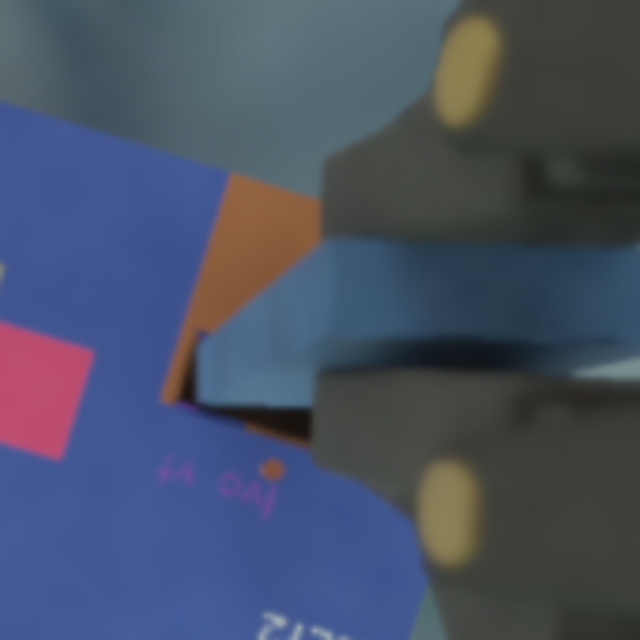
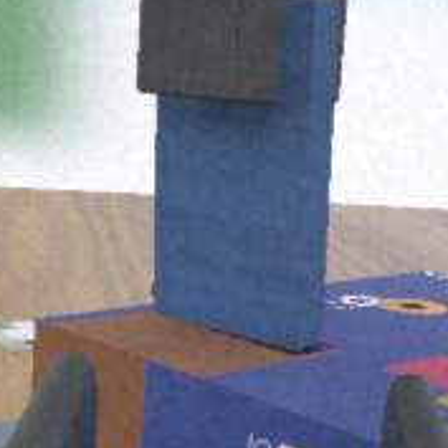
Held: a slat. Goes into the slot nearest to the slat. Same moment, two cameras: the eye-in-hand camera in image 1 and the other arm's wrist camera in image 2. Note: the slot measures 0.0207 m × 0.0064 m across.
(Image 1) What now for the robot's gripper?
Tilt the slat's tail end 8.6° down in the image and 3.8° away from the camera, pivoting on its tip. Roll it 15.3° clockwise, as seen from its tail end. Move the slat 2.5 mm down in the image. Then slide it straight in.
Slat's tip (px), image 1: (304, 377)
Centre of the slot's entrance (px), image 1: (293, 402)
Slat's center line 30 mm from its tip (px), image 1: (441, 319)
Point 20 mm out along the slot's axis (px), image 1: (381, 417)
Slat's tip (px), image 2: (237, 325)
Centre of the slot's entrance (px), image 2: (251, 331)
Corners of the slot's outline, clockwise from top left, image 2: (175, 316), (214, 311), (333, 347), (294, 354)
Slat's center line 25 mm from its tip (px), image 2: (243, 116)
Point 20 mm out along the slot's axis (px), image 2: (263, 164)
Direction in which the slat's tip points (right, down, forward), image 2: [-0.05, 0.94, 0.33]
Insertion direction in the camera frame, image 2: [-0.08, 0.98, 0.18]
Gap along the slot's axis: 1.0 mm
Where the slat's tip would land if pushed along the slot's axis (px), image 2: (236, 333)
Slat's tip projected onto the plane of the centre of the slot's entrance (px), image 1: (301, 376)
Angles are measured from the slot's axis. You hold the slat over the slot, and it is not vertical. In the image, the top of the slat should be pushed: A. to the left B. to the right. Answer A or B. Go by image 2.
B
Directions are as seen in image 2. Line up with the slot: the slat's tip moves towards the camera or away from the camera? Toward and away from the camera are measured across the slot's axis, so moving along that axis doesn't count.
Away
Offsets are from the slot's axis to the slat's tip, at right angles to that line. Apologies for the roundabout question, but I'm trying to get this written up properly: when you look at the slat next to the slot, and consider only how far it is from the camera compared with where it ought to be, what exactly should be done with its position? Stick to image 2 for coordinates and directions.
Move it farther from the camera
